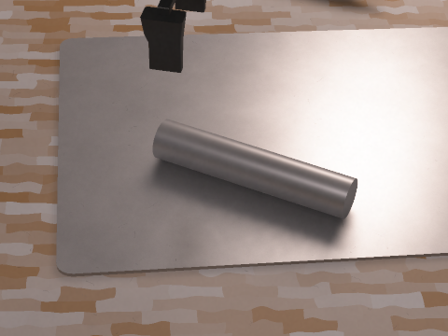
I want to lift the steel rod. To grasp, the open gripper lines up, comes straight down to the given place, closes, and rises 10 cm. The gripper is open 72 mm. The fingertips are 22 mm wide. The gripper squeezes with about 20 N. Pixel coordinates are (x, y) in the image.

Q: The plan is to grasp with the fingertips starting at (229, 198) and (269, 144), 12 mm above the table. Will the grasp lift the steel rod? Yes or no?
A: Yes
